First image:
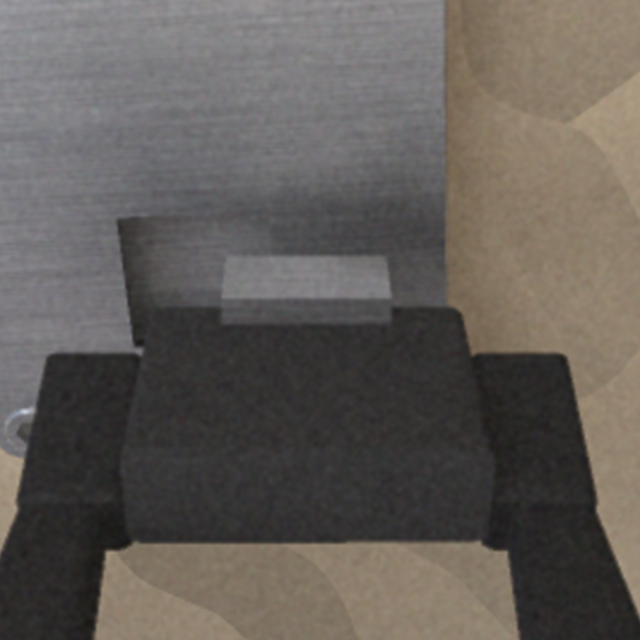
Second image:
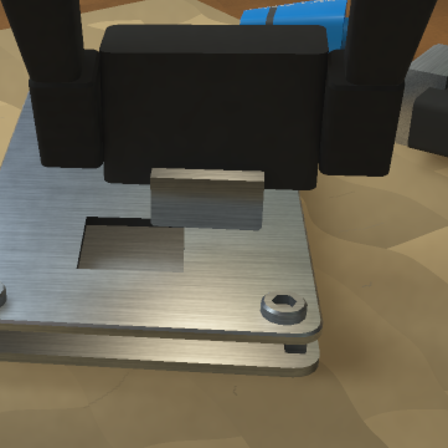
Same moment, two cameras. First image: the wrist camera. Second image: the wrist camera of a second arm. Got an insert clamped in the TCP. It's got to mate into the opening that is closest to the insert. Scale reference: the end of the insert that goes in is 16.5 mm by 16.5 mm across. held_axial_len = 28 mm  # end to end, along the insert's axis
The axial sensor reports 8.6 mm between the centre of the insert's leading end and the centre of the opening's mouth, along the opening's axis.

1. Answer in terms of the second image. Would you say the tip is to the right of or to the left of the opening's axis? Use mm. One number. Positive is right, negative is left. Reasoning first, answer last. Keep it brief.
Tip at (208, 201), opening at (132, 243)
Gap along the axis ≈ 8.6 mm
Pushed straight in, it lands at (206, 248)
Its miss has a component of 73.8 px right
Scale that way ≈ 6.17 px/mm
Offset = 73.8 / 6.17 = 12.0 mm
Final answer: 12.0
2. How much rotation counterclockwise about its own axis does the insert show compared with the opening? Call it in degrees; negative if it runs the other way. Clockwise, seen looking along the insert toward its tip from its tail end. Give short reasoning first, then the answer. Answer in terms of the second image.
Across its tip, its midline runs from (158, 199) to (259, 203)
Matched to the opening, that would run from (158, 201) to (259, 202)
So it's rolled about 3° clockwise
Final answer: -3
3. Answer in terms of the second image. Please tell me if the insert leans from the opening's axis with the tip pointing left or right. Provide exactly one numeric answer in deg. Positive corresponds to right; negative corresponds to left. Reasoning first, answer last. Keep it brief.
Tip at (208, 201)
20 mm back along its center line: (211, 86)
If it were straight, that would be at (213, 83)
The difference has a component of 2.2 px left
At about 6.86 px/mm, that's 2.2 / 6.86 = 0.3 mm
Its tail end leans asin(0.3 / 20) = 1° that way, so its tip points right
Final answer: 1
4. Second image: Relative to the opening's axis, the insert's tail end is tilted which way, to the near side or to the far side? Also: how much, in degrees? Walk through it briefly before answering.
If it were straight, the insert would be seen about 61° from end-on
It's seen about 59° from end-on
Its tail end leans 61 - 59 = 2° to the near side, so its tip points to the far side
Final answer: near side, 2°
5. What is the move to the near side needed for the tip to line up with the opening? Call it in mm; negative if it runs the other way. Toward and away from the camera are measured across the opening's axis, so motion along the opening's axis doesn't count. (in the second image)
-1.0
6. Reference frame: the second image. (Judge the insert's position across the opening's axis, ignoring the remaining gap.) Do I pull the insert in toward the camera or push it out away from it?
Push it out away from the camera, 1.0 mm.
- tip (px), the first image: (306, 319)
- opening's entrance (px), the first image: (199, 280)
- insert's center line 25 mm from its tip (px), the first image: (307, 476)
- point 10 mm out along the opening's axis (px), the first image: (193, 326)
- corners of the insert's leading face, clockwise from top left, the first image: (230, 256), (381, 255), (377, 379), (234, 379)
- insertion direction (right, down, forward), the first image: [-0.02, -0.40, 0.91]
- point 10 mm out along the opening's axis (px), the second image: (132, 189)
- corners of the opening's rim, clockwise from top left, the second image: (86, 216), (184, 219), (183, 272), (76, 268)
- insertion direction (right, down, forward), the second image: [0.06, 0.87, 0.49]
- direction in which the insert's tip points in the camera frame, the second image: [0.09, 0.85, 0.52]
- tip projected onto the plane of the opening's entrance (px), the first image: (304, 280)
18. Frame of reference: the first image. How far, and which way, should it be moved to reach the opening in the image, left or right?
12.0 mm left
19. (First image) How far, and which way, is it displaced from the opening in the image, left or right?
12.0 mm right
